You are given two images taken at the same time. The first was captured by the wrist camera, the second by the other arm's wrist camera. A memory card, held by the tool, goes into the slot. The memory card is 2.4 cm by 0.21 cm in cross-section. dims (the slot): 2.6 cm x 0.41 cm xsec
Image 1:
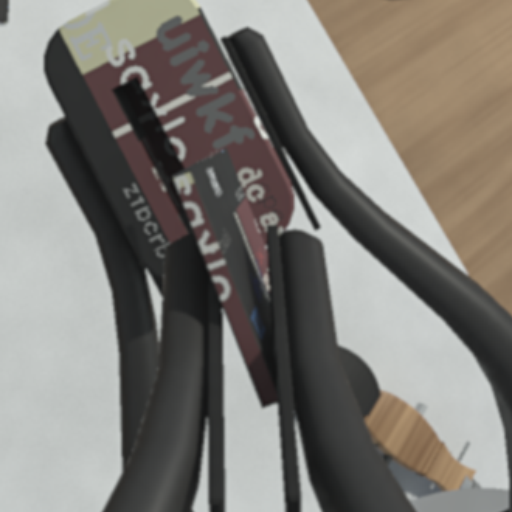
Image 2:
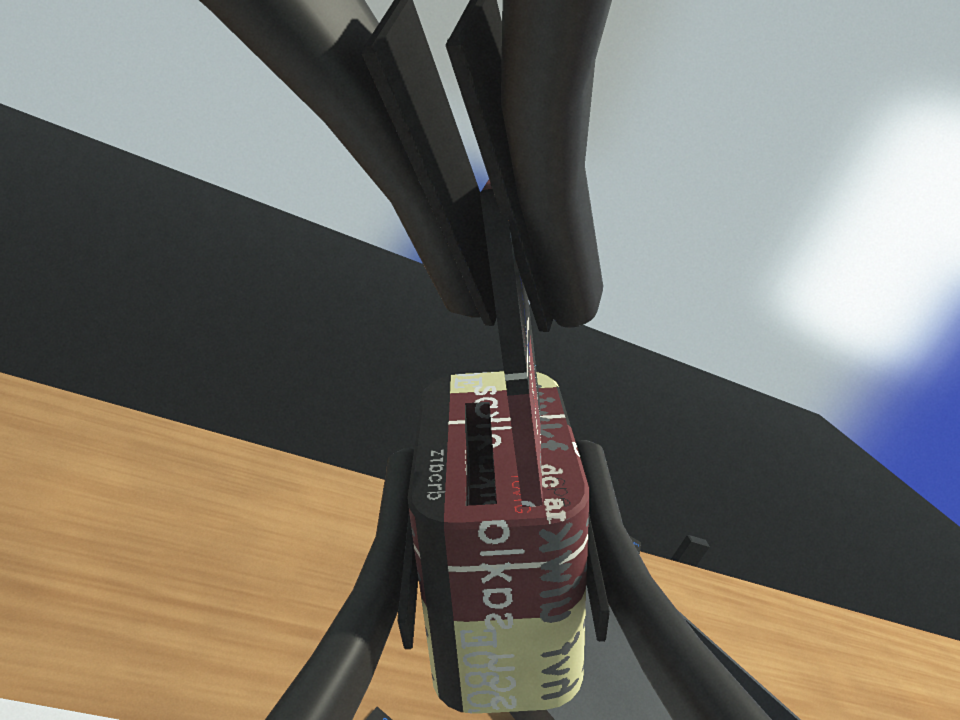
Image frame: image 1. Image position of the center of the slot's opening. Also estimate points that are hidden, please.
[166, 165]

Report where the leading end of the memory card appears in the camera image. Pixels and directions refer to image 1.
[252, 235]

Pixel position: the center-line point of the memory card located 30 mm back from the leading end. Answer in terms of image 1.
[228, 284]

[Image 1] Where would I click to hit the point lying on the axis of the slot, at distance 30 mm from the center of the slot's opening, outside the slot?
[147, 195]

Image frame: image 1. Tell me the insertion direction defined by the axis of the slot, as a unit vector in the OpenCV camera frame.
[0.00, -0.03, 1.00]

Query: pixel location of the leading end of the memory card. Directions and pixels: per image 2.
[532, 446]

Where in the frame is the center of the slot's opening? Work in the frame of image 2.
[478, 446]

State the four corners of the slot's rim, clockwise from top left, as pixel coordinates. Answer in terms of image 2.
[465, 403], [489, 401], [497, 504], [464, 505]

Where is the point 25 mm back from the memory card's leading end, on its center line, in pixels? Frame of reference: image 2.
[507, 243]

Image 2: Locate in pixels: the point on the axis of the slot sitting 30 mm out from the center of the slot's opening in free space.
[465, 247]

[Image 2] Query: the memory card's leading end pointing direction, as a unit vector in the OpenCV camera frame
[0.14, 0.92, 0.38]

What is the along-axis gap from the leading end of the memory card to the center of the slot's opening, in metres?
0.0084 m

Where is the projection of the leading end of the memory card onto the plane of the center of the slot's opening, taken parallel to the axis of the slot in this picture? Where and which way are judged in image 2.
[533, 501]

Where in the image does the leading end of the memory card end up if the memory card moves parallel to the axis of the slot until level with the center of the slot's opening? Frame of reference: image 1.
[251, 224]

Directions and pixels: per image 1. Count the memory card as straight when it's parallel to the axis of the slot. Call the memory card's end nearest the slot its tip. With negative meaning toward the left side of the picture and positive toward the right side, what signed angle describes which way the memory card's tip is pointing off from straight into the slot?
+6°

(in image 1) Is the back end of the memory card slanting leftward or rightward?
It slants leftward.

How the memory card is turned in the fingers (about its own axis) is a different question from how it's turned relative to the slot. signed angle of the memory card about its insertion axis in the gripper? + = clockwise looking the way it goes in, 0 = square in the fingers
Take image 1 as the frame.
-19°

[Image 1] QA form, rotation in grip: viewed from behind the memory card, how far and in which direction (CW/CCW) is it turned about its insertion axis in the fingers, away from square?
19° CCW

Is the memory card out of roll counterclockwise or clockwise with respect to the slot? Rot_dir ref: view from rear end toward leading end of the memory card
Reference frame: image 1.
clockwise

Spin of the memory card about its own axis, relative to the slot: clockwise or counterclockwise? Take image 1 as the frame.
clockwise

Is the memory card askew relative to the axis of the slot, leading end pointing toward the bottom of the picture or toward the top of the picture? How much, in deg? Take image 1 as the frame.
down, 1°

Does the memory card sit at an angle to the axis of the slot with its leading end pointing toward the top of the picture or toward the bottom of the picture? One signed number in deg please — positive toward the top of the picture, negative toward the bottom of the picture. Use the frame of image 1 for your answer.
-1

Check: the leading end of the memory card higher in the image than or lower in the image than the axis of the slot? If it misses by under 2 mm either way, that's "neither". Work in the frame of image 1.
lower

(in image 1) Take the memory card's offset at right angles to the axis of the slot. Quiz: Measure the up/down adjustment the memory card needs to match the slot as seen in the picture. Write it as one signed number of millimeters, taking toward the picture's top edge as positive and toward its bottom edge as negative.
+8.3 mm
